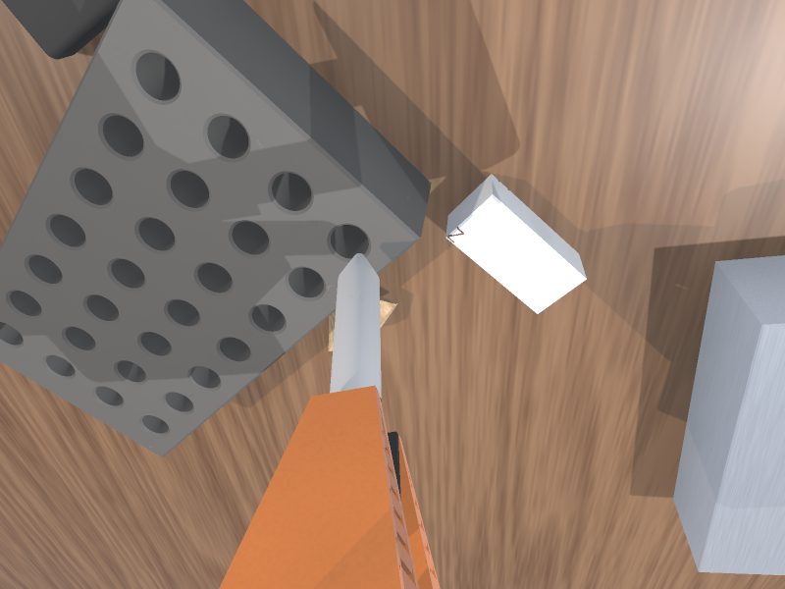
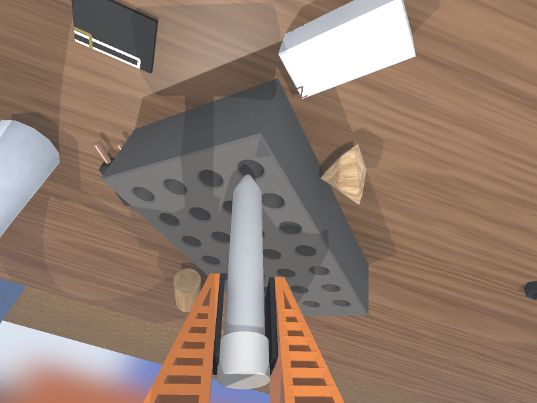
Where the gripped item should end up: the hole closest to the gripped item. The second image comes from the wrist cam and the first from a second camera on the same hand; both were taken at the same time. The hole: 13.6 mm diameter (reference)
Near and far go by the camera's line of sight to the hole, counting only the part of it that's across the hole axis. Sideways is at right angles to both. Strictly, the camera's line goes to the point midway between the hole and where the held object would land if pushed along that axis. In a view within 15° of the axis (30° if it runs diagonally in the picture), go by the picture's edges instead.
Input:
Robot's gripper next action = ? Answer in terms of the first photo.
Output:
Tilt the gripped item's rear end 12 degrees left and 5 degrees toward the camera, pivoting on its tip. Shift the gripped item 4.9 mm left and 2.9 mm away from the camera. Then guide it straight in.
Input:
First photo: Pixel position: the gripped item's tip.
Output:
[359, 256]
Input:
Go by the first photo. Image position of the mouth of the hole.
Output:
[348, 243]
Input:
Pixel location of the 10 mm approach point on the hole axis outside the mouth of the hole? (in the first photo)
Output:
[342, 258]
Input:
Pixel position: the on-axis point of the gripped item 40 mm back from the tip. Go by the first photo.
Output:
[356, 353]
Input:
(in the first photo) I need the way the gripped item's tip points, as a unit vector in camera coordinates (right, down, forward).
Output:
[-0.03, -0.70, 0.71]
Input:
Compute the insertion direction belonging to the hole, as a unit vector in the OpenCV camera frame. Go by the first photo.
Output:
[0.14, -0.57, 0.81]
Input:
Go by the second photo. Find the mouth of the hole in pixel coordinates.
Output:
[250, 170]
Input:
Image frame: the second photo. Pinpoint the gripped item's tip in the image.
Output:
[247, 177]
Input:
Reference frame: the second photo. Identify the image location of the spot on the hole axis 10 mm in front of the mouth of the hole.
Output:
[246, 184]
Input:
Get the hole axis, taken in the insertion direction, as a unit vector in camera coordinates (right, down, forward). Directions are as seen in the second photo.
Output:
[0.18, -0.75, 0.63]
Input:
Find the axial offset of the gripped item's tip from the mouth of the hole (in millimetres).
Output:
9.8 mm
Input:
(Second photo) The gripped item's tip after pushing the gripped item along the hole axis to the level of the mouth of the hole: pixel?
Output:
[252, 163]
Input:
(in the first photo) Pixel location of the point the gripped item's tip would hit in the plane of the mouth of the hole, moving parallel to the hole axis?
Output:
[364, 242]
